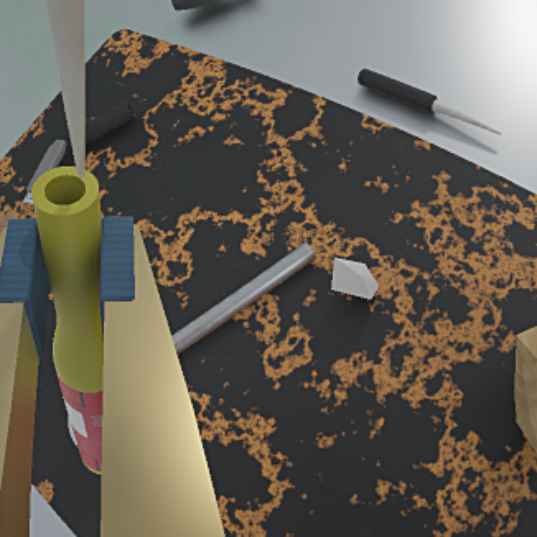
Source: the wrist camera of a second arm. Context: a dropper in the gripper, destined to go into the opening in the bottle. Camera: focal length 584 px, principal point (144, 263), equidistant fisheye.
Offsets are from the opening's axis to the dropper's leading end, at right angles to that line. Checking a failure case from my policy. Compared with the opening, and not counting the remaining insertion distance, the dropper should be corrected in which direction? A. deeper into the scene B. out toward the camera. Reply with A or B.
B
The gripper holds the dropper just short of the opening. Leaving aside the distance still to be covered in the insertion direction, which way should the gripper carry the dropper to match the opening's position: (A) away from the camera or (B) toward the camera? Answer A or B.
B
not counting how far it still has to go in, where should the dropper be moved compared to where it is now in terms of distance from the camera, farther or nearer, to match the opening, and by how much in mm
nearer, 1.8 mm
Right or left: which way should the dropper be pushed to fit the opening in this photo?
It should be pushed to the left.
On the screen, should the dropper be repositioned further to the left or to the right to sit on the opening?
It should be repositioned further to the left.
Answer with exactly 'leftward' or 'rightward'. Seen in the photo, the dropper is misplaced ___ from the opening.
rightward
